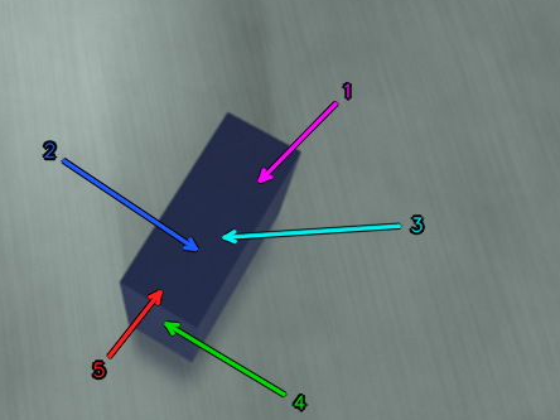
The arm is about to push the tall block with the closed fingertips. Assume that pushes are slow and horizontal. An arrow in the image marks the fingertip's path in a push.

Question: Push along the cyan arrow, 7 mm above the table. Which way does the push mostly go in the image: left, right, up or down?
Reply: left

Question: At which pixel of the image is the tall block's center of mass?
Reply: [208, 243]

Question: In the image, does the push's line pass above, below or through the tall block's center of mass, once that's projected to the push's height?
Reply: Above it

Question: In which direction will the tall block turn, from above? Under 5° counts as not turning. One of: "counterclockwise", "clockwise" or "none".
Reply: counterclockwise
